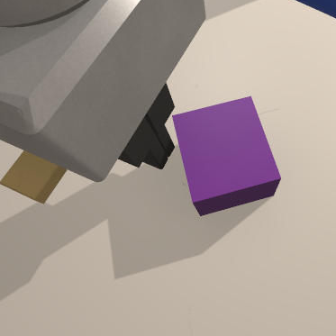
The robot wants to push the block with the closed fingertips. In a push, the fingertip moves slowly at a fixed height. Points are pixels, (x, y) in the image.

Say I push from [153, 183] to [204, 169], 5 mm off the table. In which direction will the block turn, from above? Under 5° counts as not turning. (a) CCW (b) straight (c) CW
b
